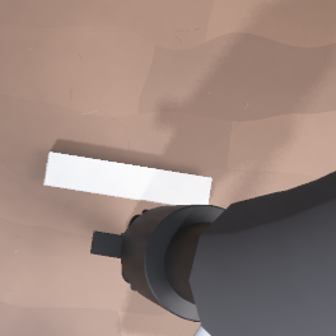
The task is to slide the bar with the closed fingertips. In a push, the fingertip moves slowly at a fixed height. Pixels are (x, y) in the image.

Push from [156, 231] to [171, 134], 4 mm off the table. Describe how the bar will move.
It slides, and turns counterclockwise by about 50° (seen from above).
